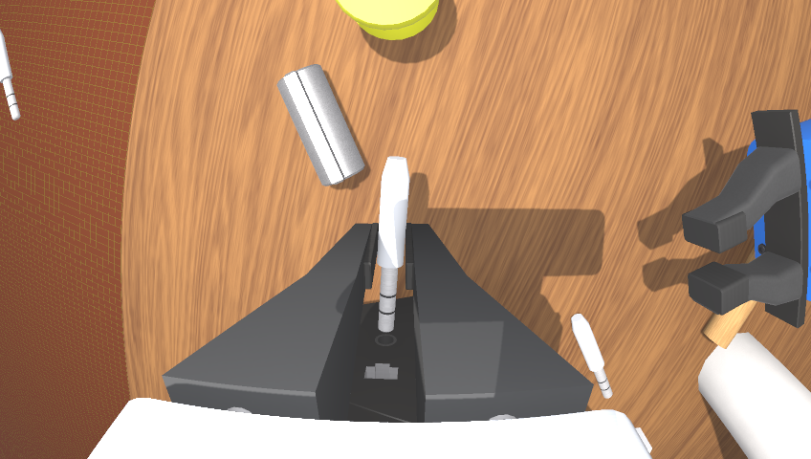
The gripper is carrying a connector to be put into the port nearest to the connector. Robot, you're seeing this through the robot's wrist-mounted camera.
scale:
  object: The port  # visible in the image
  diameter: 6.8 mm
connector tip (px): (385, 329)
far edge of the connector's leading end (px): (385, 326)
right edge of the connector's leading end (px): (391, 329)
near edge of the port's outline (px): (385, 344)
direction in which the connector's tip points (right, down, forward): [-0.07, 0.94, 0.33]
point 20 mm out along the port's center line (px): (385, 297)
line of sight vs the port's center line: 56°
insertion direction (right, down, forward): [0.00, 0.94, 0.33]
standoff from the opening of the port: 0.0053 m
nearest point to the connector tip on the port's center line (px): (385, 329)
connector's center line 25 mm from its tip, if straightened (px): (384, 274)
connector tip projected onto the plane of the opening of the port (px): (385, 340)

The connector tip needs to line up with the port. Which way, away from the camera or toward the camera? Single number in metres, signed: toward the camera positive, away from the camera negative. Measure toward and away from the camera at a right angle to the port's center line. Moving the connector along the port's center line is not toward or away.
-0.0001

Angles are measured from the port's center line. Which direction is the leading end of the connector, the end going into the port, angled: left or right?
left

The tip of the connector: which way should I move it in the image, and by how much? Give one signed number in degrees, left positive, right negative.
-4°
